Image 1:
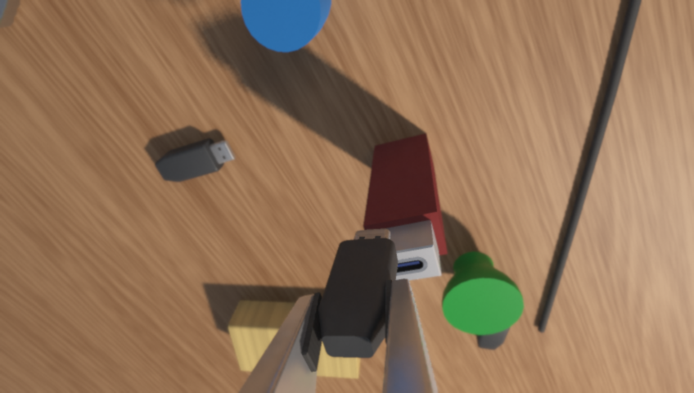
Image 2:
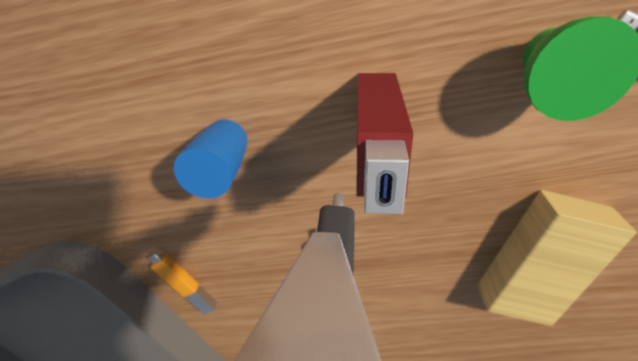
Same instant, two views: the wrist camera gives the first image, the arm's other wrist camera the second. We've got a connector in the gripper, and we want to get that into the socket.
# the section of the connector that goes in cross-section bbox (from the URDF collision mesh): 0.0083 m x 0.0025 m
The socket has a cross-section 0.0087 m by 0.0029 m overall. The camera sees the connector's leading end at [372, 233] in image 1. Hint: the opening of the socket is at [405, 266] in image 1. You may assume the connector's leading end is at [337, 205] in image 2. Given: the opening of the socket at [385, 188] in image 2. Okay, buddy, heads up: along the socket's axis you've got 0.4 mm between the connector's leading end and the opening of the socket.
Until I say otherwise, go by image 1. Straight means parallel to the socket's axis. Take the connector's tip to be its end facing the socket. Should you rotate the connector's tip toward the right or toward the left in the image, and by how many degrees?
Toward the left, 4°

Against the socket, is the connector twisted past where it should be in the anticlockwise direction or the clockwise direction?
clockwise

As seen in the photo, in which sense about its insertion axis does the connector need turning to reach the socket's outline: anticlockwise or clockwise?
anticlockwise

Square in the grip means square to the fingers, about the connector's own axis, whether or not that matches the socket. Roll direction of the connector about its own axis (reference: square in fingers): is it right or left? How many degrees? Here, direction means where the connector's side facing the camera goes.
6° right

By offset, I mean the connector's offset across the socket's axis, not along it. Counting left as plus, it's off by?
8.1 mm

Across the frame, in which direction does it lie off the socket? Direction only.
left

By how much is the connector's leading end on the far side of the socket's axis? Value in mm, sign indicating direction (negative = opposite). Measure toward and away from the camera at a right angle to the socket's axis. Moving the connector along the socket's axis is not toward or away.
-9.8

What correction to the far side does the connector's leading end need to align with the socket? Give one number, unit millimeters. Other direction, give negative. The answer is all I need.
9.8
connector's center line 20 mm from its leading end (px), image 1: [359, 295]
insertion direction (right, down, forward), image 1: [0.12, -0.51, 0.85]
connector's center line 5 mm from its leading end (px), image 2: [336, 218]
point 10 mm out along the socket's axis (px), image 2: [388, 213]
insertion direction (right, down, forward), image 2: [0.09, -0.53, 0.84]
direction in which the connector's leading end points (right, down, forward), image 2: [0.09, -0.59, 0.80]
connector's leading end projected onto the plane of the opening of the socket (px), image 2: [337, 204]
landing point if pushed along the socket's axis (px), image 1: [372, 232]

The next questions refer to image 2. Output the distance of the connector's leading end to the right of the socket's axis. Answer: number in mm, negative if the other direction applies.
-11.8

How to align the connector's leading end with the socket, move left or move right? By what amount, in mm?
11.8 mm right
